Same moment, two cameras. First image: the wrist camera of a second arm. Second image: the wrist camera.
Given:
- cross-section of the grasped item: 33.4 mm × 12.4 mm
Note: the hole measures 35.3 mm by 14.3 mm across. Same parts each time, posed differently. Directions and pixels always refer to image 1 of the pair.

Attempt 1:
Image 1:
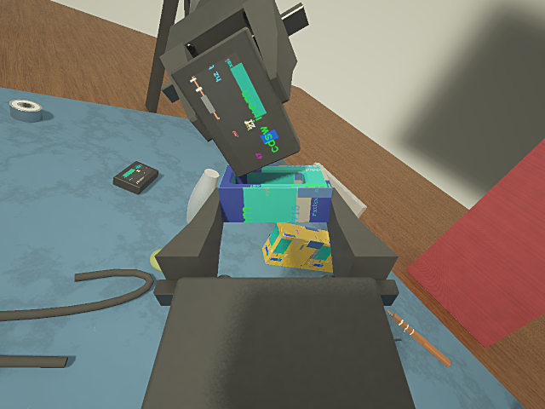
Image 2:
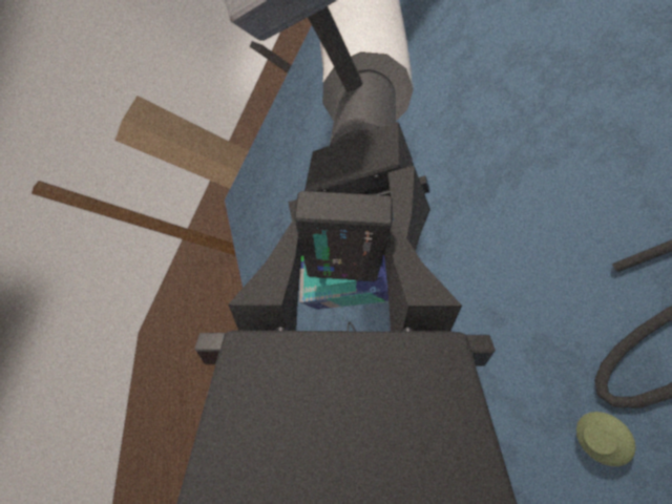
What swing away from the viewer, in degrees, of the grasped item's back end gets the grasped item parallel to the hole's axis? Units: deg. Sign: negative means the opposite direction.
4
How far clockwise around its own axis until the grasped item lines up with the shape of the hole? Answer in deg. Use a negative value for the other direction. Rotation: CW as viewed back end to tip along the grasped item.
-4
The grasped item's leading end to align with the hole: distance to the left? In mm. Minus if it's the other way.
0.0
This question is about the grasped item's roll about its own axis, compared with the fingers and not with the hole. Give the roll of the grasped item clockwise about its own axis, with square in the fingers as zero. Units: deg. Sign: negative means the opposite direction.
4
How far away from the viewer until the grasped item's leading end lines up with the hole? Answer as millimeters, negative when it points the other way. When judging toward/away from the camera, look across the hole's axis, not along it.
-2.8
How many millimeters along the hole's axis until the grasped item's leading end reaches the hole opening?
7.5 mm

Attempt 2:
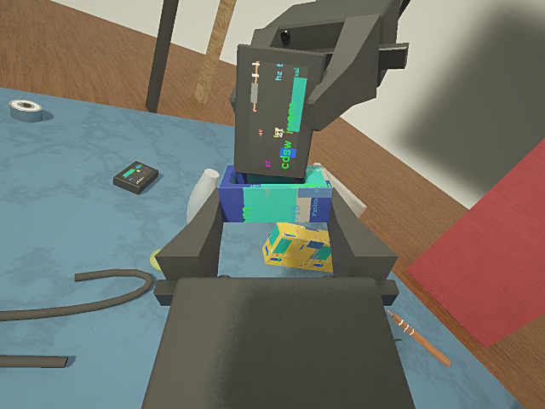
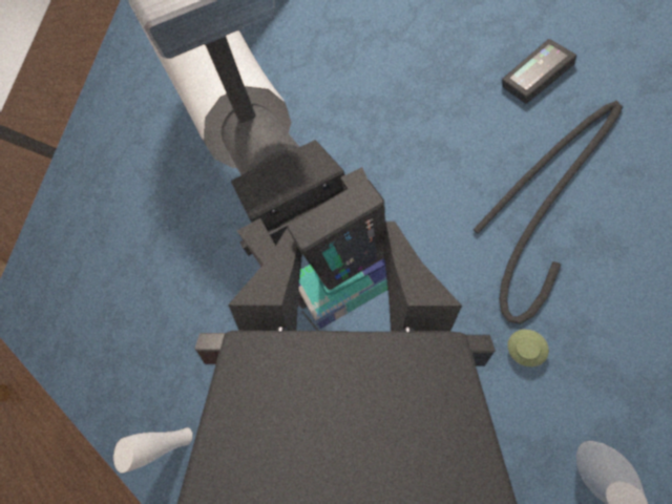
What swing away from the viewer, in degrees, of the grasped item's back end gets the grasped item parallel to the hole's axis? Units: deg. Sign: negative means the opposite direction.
0
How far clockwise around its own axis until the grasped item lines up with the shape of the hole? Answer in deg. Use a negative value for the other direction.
0
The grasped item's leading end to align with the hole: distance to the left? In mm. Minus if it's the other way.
0.4
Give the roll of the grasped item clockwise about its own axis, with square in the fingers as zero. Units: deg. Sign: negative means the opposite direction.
-30
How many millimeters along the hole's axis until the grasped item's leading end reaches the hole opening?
2.7 mm
